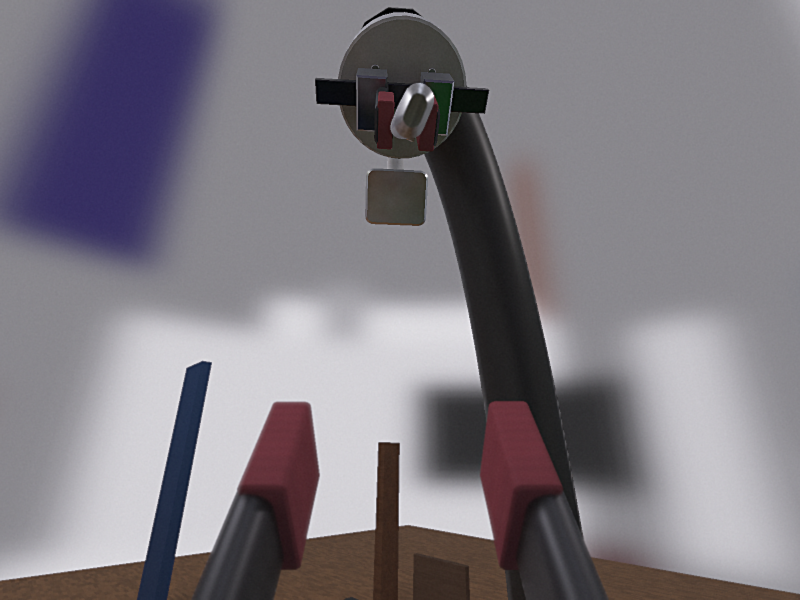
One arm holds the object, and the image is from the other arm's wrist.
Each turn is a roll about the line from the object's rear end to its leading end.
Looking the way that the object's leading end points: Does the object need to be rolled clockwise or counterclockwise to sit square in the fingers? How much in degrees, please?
Clockwise, 21°
